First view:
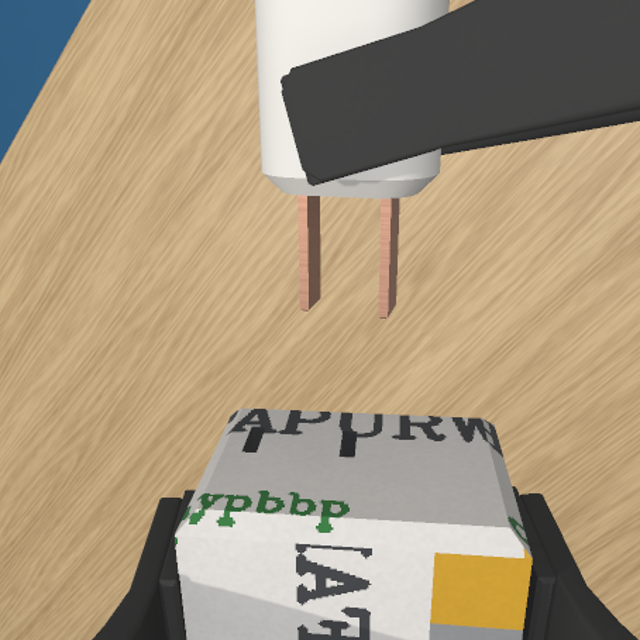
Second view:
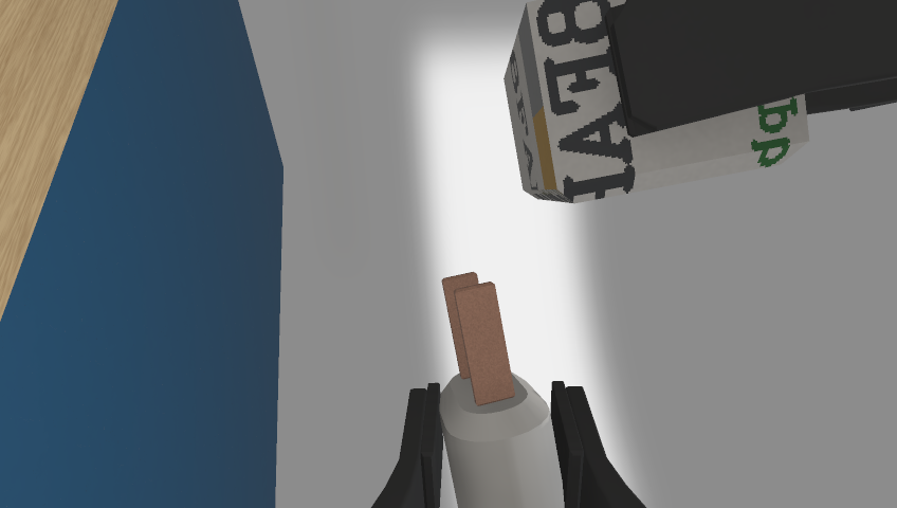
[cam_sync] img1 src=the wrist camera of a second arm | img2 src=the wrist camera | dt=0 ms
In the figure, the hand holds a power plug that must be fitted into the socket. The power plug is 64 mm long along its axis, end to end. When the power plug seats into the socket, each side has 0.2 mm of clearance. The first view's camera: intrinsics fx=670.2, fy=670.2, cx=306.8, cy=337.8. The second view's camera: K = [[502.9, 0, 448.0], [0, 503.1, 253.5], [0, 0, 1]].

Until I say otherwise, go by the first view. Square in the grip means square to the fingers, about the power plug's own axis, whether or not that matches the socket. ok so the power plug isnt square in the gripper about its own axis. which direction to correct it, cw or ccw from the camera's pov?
ccw

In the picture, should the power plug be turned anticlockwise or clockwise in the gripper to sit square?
anticlockwise

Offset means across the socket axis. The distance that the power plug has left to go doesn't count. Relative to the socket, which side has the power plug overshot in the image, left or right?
Right

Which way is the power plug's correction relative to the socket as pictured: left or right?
Left

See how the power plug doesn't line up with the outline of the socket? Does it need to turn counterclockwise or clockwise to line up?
counterclockwise

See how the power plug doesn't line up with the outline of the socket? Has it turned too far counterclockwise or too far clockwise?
clockwise

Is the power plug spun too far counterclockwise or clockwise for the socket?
Clockwise

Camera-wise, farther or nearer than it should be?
Farther
